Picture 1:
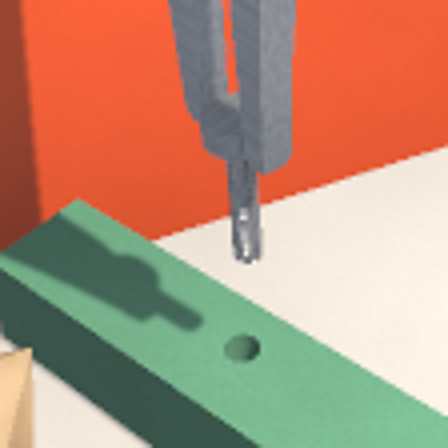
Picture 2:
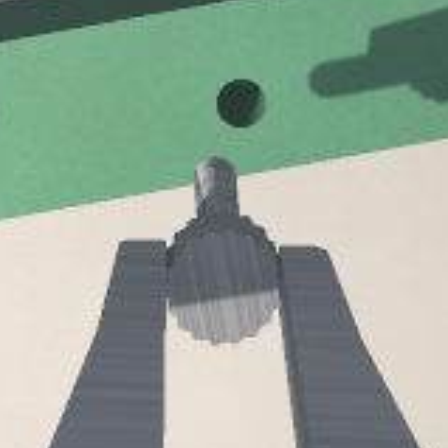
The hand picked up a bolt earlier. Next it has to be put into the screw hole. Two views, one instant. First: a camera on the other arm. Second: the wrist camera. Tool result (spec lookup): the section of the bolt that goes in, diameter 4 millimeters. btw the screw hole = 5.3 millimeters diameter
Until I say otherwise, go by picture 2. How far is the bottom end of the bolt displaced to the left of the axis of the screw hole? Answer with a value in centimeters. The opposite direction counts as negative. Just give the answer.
0.3
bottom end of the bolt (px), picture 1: (248, 254)
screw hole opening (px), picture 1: (242, 348)
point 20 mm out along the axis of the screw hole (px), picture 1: (233, 238)
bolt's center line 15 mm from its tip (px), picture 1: (241, 163)
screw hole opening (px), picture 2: (241, 103)
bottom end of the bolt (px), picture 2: (215, 175)
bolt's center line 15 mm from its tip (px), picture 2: (220, 245)
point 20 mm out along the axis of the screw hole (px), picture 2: (249, 178)
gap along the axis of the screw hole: 1.9 cm
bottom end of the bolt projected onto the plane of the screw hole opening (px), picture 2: (210, 103)
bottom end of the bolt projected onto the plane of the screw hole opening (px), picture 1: (256, 361)
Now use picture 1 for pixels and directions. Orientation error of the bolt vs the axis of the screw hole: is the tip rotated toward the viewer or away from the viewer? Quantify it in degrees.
0°
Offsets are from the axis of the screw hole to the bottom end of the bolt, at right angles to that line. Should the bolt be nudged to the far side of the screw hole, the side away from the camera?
Yes
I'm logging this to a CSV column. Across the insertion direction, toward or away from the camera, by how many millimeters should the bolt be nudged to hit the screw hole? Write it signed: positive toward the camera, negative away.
-3
